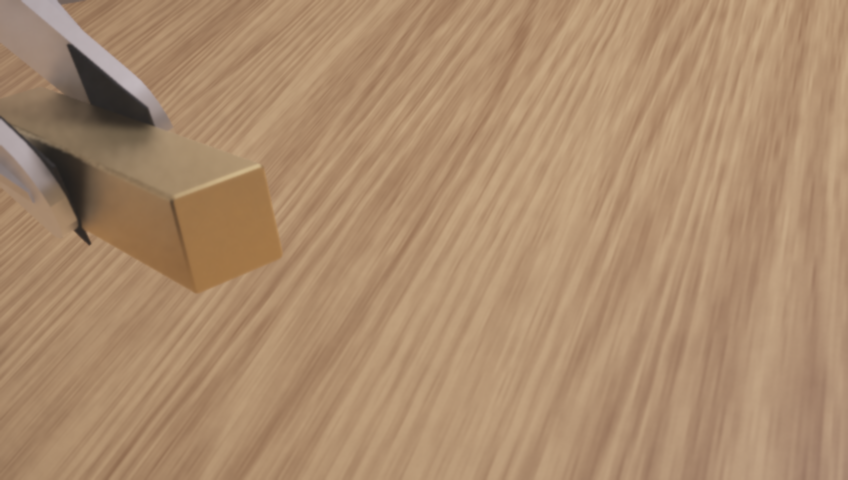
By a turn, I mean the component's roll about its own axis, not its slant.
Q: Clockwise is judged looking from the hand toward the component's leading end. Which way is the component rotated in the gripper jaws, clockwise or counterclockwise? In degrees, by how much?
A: 14° counterclockwise
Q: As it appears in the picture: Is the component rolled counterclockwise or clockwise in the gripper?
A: Clockwise
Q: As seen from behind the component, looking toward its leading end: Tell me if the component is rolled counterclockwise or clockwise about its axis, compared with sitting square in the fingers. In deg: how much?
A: 14° counterclockwise
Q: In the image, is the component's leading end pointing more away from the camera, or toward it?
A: Toward
